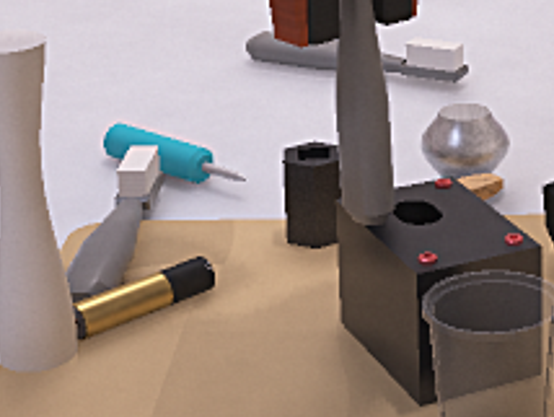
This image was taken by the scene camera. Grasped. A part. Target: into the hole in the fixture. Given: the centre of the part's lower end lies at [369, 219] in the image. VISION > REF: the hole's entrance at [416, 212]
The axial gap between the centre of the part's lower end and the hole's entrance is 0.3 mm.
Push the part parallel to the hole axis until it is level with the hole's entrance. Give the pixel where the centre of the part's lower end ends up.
[369, 220]
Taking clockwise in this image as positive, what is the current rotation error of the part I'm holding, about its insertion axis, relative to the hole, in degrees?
-17°
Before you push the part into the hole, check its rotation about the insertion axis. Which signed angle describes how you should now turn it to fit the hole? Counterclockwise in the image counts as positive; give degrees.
-17°
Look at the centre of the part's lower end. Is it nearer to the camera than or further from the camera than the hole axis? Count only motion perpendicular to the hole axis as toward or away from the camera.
Nearer
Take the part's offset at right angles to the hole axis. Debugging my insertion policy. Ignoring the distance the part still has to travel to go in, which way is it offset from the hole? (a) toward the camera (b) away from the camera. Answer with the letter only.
a
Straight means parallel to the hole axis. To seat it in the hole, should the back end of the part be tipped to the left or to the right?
right
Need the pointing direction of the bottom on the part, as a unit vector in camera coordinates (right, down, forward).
[0.02, 0.95, 0.30]
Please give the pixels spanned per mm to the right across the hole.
3.7
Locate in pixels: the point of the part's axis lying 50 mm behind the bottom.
[358, 43]
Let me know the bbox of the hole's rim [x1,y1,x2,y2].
[390, 200, 442, 224]
